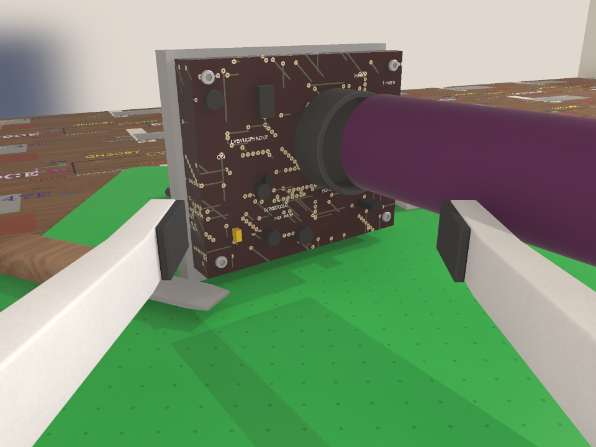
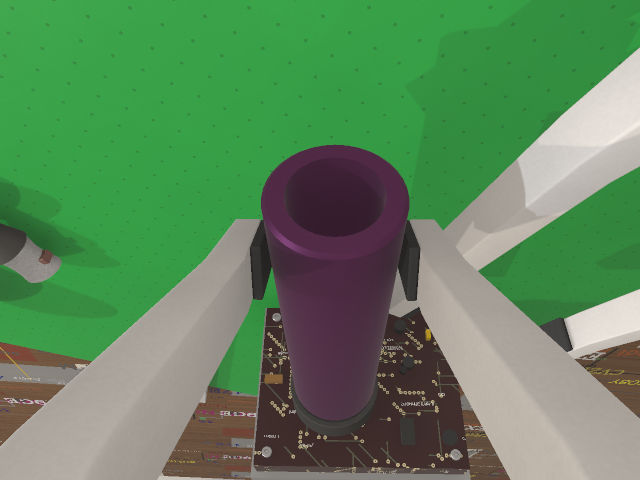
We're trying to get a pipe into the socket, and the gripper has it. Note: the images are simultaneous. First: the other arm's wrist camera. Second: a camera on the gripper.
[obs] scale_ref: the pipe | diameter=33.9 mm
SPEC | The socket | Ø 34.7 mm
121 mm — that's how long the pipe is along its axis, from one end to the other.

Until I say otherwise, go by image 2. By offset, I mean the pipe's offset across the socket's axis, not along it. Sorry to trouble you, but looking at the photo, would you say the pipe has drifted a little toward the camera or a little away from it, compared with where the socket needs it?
toward
